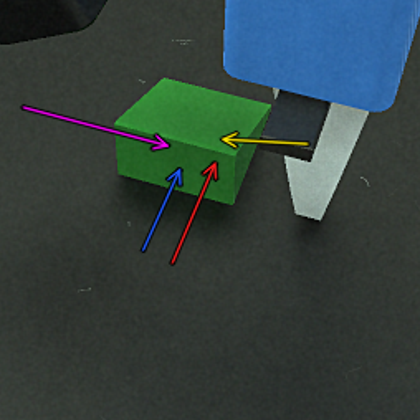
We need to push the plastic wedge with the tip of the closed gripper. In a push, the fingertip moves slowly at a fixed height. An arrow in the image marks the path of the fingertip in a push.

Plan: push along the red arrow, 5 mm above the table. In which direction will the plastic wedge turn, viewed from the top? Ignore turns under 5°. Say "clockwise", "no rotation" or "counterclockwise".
counterclockwise

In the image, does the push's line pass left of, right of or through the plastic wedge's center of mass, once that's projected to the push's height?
Right of it

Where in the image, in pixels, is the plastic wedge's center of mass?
(190, 137)

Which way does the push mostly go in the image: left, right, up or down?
up
